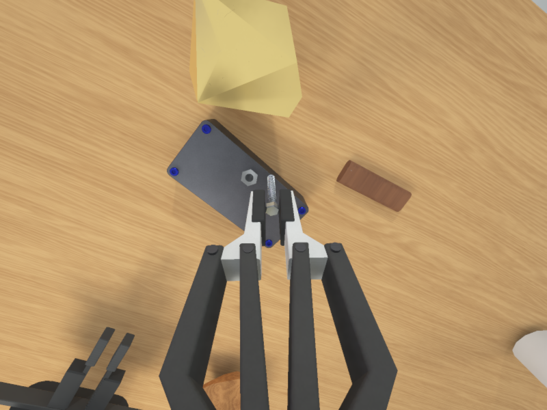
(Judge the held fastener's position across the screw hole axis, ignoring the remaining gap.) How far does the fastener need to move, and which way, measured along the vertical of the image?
5.6 mm toward the bottom

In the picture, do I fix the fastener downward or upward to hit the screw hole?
Fix it downward in the picture.

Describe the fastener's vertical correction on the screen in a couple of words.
Move it down

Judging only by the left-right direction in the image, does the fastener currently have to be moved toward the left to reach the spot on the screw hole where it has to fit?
Yes

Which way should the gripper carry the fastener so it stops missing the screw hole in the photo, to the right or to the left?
It should carry it to the left.

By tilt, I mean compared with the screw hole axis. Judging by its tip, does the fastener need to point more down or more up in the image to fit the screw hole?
down

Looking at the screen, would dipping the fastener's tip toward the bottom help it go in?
Yes

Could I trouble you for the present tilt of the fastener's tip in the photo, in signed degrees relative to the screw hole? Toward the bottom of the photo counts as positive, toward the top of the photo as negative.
-21°
